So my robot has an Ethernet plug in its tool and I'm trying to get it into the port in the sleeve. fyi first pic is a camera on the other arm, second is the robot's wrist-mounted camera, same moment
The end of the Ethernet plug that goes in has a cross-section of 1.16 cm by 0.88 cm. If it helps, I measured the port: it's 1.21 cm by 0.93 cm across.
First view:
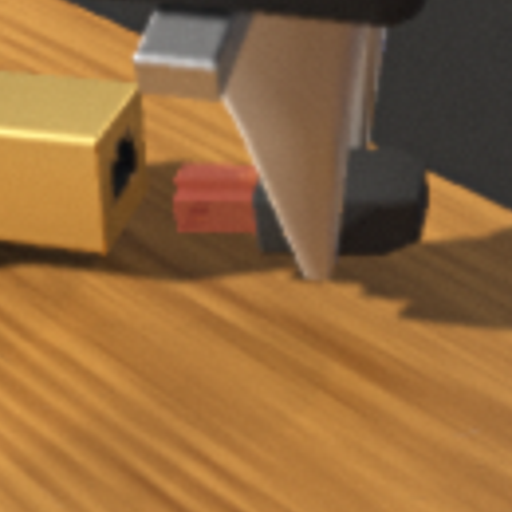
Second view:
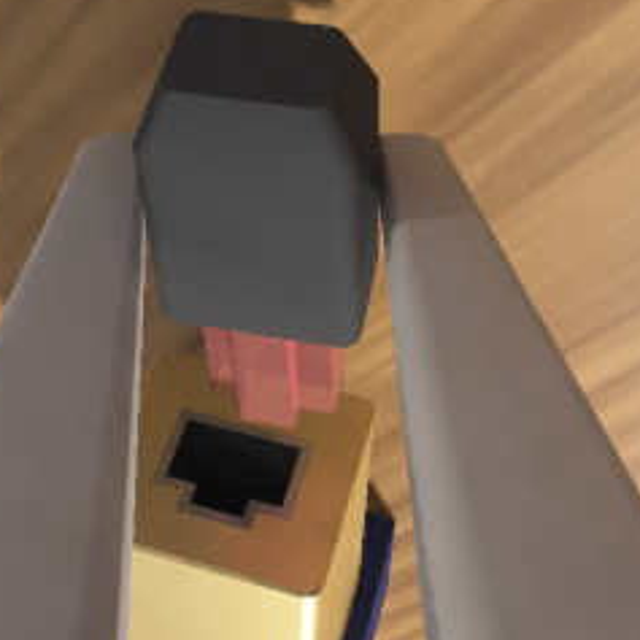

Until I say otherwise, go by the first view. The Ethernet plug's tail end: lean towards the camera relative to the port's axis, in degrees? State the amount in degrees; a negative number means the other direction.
0.5
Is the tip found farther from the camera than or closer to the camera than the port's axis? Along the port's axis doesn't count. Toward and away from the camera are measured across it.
closer
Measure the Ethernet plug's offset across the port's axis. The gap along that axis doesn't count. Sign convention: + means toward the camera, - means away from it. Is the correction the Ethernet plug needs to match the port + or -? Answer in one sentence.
The correction is -.
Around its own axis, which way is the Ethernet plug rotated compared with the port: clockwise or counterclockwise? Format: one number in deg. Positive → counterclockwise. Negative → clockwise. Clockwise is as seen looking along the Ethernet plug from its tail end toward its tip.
4.0
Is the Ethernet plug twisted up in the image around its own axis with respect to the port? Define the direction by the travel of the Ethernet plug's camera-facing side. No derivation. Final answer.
no
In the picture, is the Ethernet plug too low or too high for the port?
It's too low in the picture.
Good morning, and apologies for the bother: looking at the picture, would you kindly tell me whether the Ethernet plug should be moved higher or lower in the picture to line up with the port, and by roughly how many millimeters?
Higher, by 4 mm
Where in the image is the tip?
[182, 198]
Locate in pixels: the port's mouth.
[123, 167]
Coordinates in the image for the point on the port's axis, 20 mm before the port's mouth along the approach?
[231, 179]
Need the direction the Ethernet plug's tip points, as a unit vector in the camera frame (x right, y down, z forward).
[-0.97, -0.02, 0.24]
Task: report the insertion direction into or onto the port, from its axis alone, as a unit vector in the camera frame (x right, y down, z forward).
[-0.97, -0.11, 0.23]
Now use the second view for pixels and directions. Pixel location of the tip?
[280, 375]
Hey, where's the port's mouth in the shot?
[233, 462]
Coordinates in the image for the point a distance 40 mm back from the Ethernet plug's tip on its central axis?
[255, 83]
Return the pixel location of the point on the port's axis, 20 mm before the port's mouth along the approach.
[232, 335]
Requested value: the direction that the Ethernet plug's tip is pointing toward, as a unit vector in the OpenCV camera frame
[0.06, 0.71, 0.70]
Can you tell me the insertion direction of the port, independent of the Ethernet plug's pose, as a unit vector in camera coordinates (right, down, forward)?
[-0.01, 0.76, 0.64]
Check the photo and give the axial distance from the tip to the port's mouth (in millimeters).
12 mm
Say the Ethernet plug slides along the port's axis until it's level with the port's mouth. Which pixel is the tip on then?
[278, 450]
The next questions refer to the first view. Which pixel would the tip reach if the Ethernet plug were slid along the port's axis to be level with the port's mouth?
[117, 190]
